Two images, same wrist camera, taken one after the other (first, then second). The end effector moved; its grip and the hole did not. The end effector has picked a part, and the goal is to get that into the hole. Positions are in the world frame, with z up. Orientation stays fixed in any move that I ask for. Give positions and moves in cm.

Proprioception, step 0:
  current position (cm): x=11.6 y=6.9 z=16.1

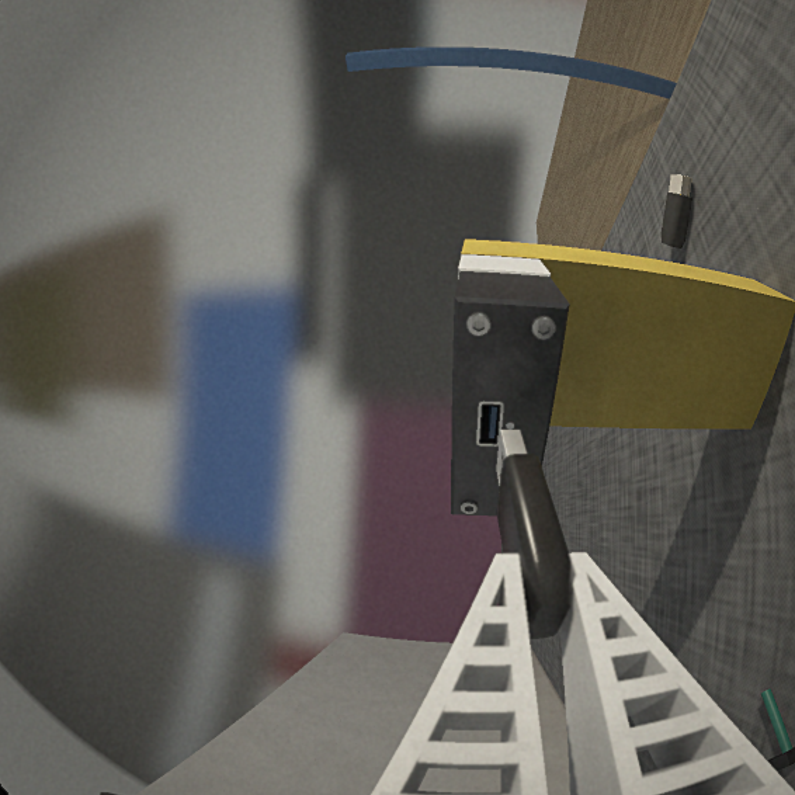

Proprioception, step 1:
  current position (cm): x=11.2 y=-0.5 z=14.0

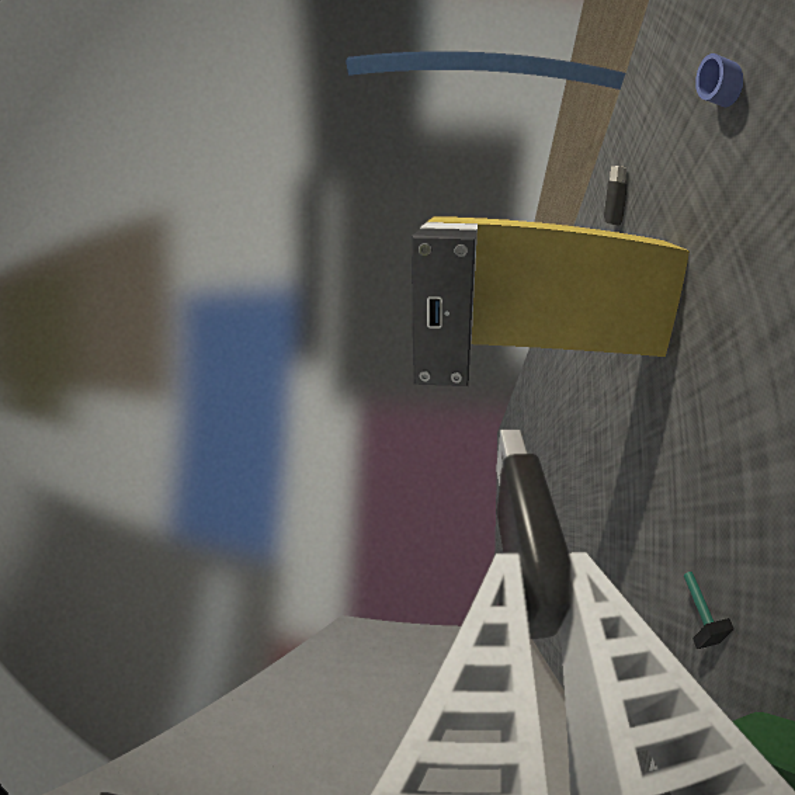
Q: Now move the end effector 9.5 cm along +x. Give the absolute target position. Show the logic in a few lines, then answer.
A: Now at x=11.2 y=-0.5 z=14.0
Move by x=9.5 y=0.0 z=0.0
x: 11.2 + 9.5 = 20.7
y: -0.5 + 0.0 = -0.5
z: 14.0 + 0.0 = 14.0
So: x=20.7 y=-0.5 z=14.0
